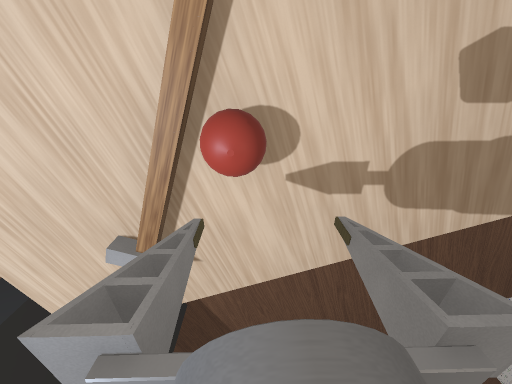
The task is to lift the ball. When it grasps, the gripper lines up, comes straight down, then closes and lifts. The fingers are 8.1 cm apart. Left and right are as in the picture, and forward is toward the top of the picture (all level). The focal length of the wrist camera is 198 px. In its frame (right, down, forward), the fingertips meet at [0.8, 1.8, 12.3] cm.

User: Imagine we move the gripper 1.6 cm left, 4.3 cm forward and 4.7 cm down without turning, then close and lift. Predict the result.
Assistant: It's held firmly, and lifts cleanly.

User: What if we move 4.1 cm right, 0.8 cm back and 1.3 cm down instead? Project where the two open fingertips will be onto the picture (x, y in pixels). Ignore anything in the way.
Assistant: [267, 219] and [383, 217]

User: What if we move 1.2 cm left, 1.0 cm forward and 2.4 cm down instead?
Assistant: [191, 190] and [307, 188]
